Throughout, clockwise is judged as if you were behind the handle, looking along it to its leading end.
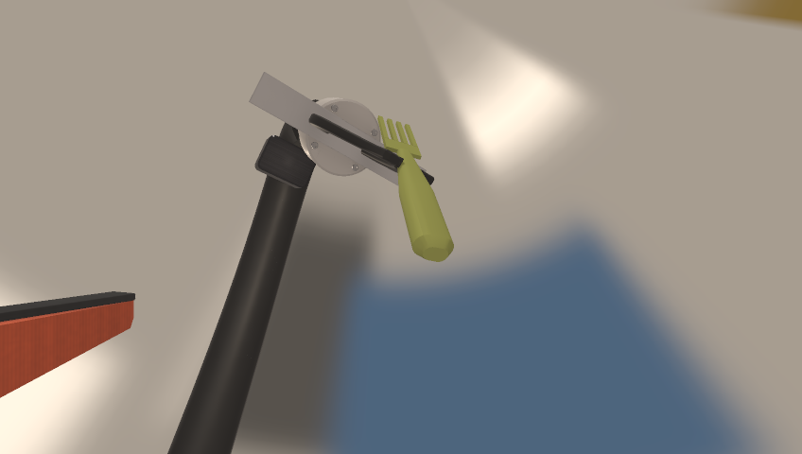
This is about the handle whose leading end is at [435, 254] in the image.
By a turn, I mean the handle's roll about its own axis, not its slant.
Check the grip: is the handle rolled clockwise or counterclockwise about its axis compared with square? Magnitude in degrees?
16 deg clockwise
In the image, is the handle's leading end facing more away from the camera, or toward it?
Toward
